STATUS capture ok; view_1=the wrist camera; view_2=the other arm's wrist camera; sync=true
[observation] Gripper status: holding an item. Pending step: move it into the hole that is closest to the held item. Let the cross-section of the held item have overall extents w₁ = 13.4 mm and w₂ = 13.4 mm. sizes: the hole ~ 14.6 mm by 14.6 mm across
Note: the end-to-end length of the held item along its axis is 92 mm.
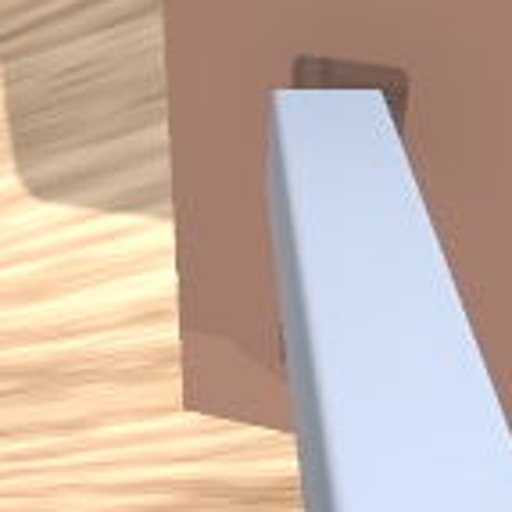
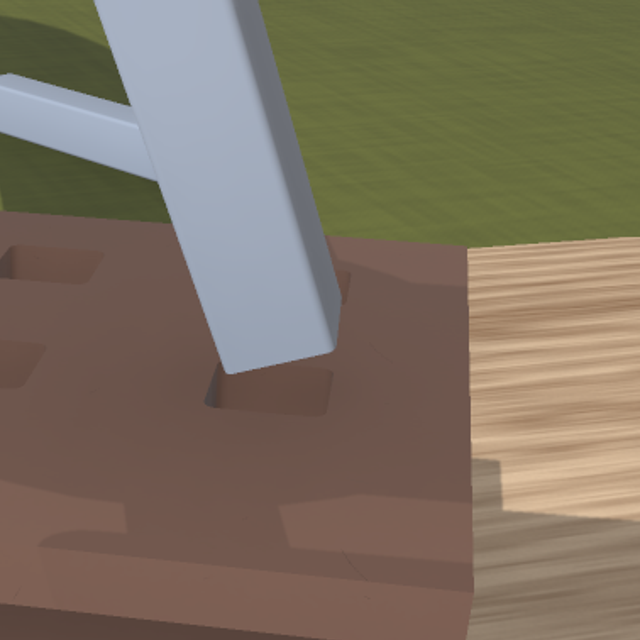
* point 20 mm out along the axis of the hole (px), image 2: (281, 223)
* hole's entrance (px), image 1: (346, 116)
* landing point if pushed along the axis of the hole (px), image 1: (336, 116)
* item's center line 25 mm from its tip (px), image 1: (345, 238)
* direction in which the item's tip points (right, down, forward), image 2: [0.32, 0.72, 0.61]
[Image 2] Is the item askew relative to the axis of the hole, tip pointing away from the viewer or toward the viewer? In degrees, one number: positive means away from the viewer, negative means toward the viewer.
8
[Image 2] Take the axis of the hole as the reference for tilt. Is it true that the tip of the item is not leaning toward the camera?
Yes
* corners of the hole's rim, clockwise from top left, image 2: (218, 358), (334, 369), (325, 418), (201, 406)
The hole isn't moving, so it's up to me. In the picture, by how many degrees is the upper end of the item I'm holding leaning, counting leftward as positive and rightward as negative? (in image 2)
19°
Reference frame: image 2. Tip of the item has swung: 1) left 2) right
2
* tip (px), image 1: (323, 144)
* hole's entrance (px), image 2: (270, 387)
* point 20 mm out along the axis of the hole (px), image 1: (304, 203)
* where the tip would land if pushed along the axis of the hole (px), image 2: (280, 387)
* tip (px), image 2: (284, 333)
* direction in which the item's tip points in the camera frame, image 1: [0.00, -0.62, 0.79]
